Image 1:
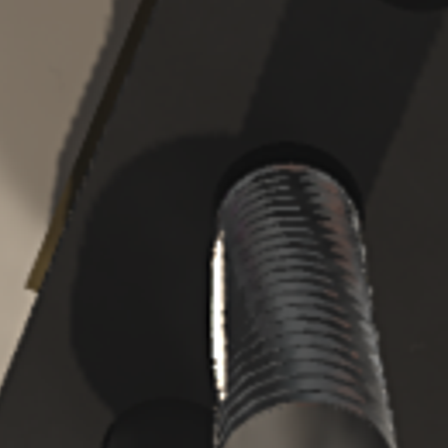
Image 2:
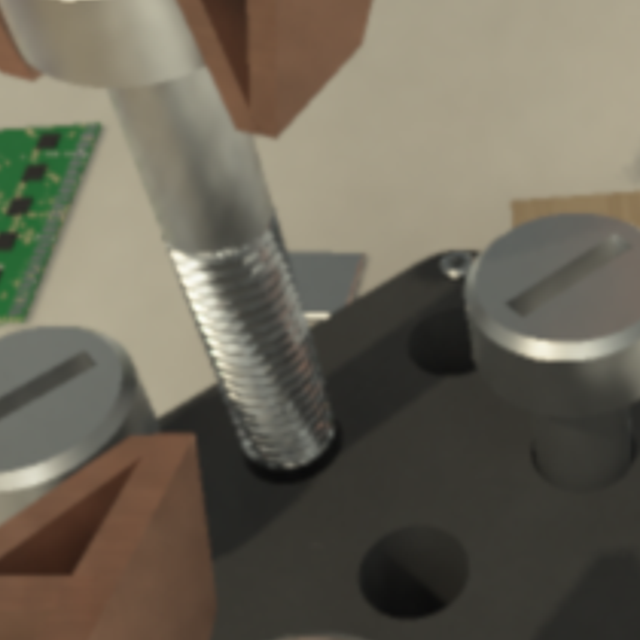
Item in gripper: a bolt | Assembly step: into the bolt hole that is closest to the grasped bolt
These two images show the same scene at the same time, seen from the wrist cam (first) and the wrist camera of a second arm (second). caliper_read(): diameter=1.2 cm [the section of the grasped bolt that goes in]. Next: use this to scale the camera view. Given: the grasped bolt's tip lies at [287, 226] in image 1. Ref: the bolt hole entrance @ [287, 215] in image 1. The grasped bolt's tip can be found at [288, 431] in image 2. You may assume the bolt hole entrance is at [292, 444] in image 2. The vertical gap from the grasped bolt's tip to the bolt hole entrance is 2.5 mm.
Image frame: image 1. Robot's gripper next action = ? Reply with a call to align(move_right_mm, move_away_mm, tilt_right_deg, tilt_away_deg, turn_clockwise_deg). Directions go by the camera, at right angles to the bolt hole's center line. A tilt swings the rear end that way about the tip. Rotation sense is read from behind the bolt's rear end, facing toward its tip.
align(0.0, 0.0, -4, -3, 0)
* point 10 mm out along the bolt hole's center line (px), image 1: [284, 261]
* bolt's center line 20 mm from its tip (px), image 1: [296, 343]
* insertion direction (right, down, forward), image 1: [0.00, -0.46, 0.89]
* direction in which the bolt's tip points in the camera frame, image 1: [-0.06, -0.52, 0.85]
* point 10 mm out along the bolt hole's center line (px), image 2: [275, 391]
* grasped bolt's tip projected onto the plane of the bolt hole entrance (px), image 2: [292, 444]
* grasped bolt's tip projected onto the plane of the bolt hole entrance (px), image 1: [287, 215]
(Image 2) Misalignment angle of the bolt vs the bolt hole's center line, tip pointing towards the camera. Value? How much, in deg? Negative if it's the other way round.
-5
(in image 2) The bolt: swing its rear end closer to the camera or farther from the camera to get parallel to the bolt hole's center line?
farther
